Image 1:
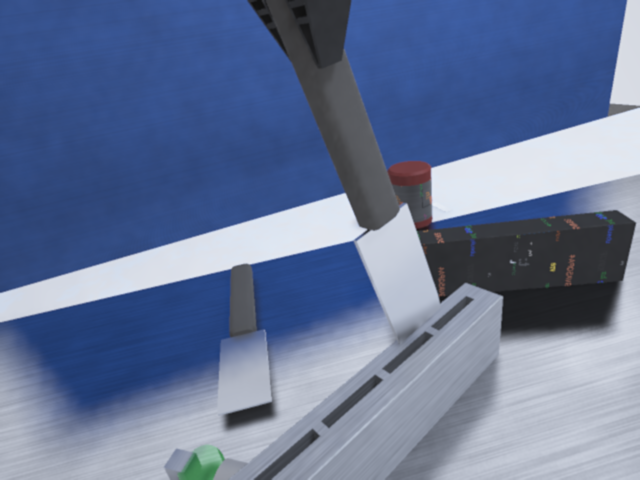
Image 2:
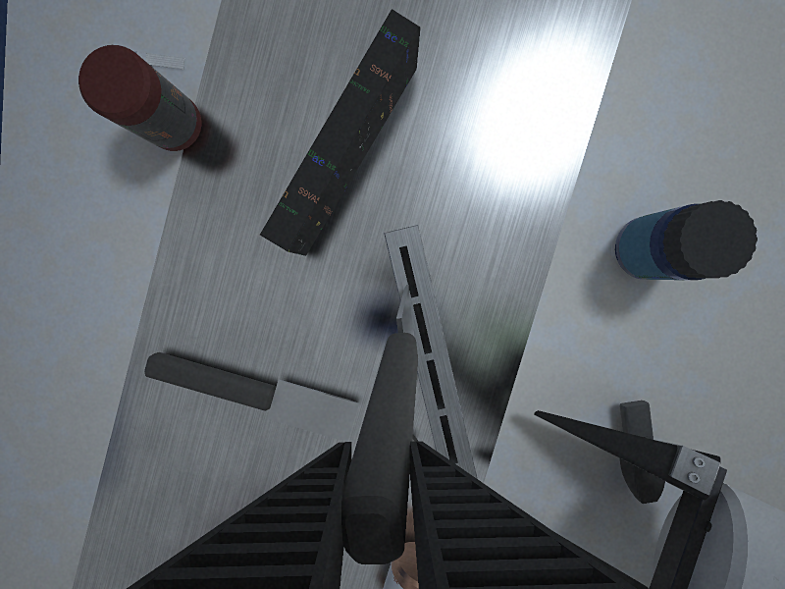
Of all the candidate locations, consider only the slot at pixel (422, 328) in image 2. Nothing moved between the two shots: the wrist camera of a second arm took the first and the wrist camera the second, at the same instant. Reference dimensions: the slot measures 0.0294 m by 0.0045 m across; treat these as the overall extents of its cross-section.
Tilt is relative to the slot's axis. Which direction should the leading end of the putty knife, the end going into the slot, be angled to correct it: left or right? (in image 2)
left
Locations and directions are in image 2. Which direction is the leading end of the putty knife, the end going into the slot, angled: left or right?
right
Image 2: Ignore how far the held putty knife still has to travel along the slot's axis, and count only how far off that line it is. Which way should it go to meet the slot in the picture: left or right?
Right
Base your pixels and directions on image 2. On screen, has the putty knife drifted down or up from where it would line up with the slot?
Up
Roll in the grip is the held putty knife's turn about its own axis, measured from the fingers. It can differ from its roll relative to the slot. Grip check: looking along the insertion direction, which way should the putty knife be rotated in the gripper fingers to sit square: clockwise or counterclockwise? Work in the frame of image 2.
Clockwise
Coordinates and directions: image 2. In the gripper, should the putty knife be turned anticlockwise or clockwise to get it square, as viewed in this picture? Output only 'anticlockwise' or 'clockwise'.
clockwise
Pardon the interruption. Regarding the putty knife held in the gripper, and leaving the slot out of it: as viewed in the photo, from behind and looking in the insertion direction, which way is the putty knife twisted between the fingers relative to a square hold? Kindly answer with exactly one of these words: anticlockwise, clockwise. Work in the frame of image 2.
anticlockwise
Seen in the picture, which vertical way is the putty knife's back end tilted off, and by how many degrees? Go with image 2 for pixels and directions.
Down, 13°
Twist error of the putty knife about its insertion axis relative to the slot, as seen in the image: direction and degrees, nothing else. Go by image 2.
clockwise 7°
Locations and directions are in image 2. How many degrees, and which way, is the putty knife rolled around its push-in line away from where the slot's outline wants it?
7° clockwise.
